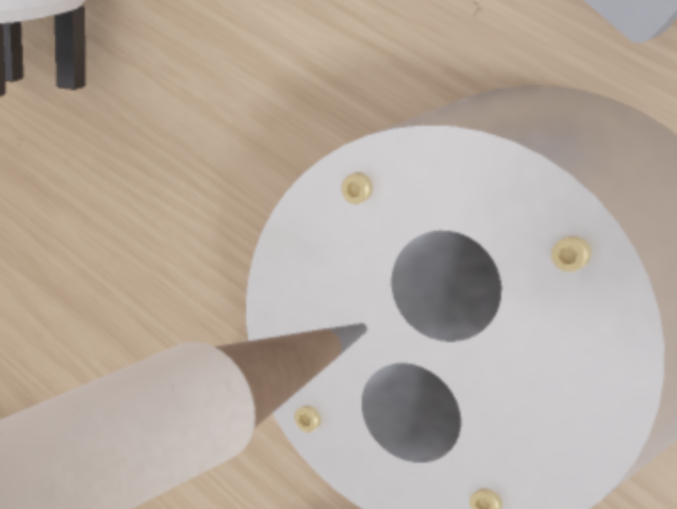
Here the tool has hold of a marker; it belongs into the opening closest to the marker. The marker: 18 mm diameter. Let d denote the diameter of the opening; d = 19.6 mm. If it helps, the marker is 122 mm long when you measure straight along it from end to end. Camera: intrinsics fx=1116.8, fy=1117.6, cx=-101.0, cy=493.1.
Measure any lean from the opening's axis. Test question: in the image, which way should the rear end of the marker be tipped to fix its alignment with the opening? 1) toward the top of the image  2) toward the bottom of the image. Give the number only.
2
